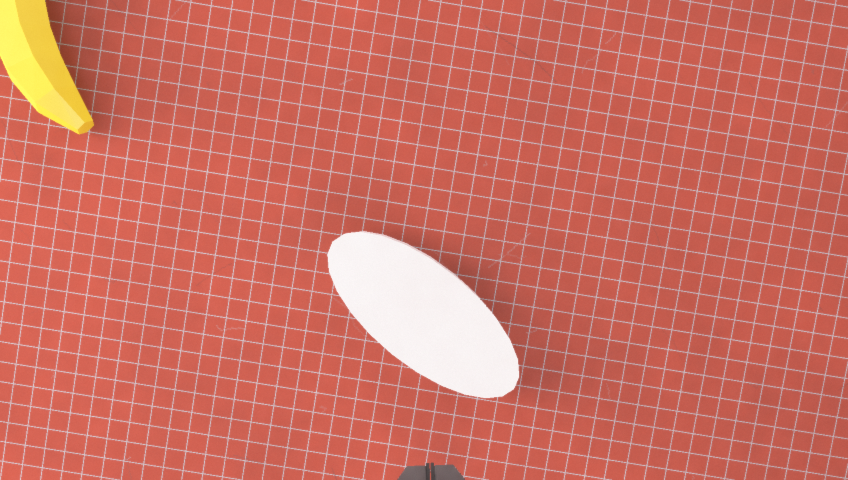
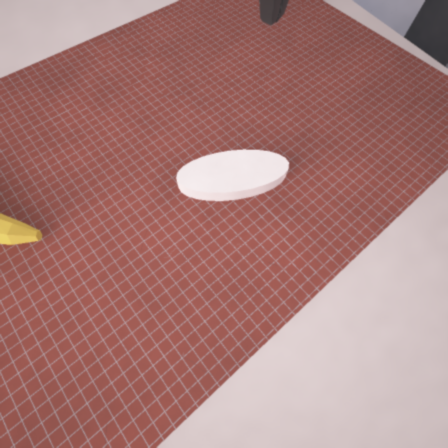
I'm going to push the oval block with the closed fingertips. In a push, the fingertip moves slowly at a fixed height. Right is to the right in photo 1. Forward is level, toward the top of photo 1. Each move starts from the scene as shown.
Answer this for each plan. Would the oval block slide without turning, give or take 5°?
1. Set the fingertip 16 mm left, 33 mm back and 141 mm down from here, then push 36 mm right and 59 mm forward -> No.
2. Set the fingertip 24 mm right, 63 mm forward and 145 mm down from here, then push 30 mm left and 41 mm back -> No.
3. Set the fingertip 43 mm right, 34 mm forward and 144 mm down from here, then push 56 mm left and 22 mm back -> Yes.
